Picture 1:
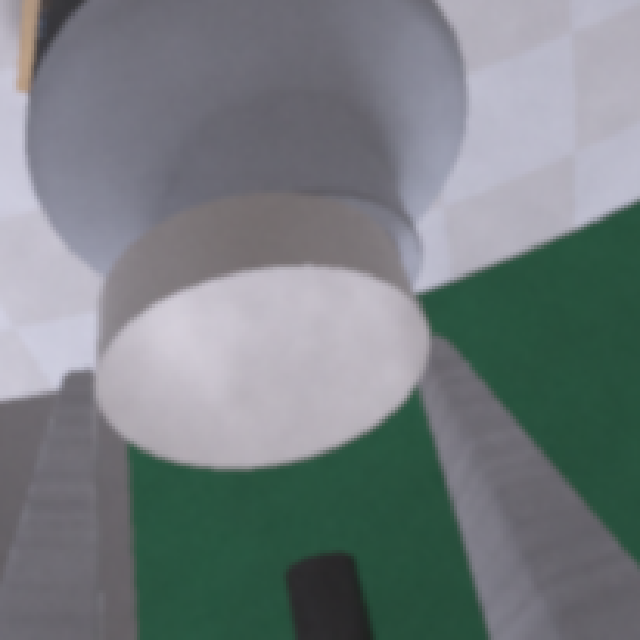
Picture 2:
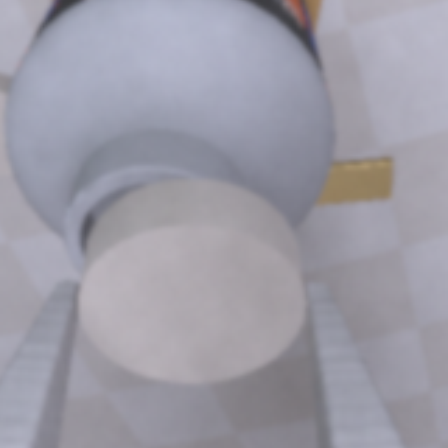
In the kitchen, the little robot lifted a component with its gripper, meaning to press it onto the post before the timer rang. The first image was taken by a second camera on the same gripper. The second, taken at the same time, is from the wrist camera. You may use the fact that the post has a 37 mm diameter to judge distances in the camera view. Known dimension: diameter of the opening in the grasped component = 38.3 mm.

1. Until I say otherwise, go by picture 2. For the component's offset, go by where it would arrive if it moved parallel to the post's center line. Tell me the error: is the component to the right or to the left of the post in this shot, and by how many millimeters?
To the right, 7.2 millimeters
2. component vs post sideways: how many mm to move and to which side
7.2 mm, left
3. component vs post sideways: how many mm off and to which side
7.2 mm, right
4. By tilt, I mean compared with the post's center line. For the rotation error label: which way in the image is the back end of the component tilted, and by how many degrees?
Right, 2°
